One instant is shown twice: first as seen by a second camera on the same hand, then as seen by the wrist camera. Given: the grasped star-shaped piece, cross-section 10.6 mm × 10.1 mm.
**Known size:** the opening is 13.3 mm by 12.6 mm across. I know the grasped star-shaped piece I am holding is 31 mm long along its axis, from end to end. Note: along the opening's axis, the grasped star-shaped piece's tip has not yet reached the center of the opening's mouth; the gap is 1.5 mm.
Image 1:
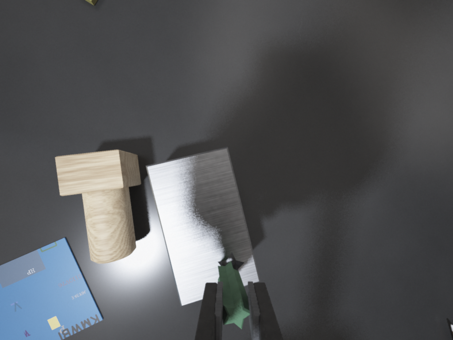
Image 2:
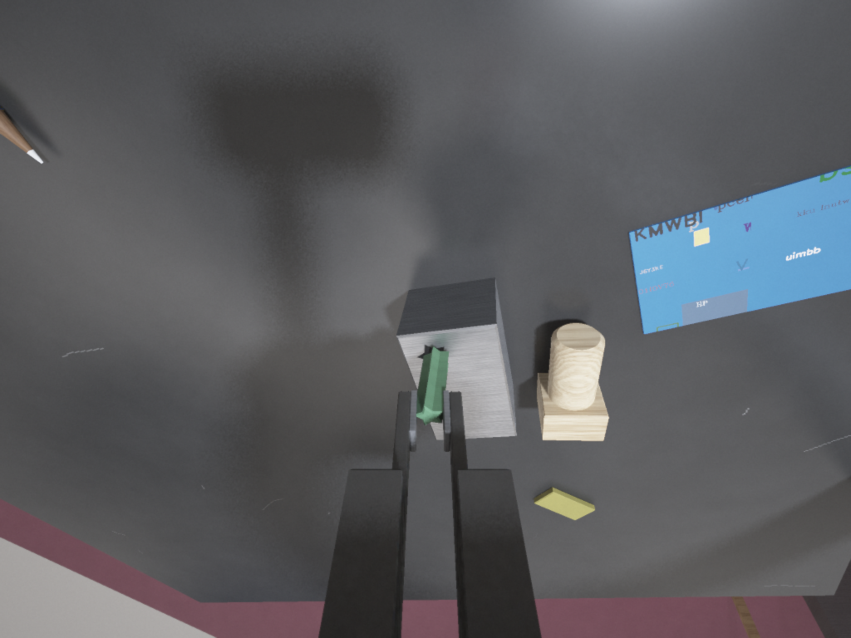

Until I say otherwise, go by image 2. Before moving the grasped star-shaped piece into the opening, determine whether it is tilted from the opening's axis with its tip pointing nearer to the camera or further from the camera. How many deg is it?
0 deg
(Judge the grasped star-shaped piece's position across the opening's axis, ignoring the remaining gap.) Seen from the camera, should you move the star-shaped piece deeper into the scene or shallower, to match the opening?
Deeper
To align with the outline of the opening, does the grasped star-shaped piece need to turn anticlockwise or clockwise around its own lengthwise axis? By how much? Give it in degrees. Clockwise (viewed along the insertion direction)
14 deg anticlockwise
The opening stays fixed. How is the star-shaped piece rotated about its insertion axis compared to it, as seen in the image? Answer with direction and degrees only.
clockwise 14 degrees
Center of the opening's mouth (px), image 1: (230, 266)
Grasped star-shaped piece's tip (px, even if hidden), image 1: (227, 271)
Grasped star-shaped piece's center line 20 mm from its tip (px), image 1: (232, 296)
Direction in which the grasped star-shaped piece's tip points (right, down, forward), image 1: [-0.12, 0.01, 0.99]
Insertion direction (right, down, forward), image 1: [-0.12, 0.01, 0.99]
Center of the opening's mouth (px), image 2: (433, 355)
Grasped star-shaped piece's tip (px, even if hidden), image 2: (437, 355)
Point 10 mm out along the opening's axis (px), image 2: (430, 373)
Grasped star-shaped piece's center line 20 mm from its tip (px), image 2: (432, 393)
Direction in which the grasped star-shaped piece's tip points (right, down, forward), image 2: [0.11, -0.62, 0.78]
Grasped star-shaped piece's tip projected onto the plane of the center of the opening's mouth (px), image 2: (438, 353)
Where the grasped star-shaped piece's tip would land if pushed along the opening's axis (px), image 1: (226, 270)
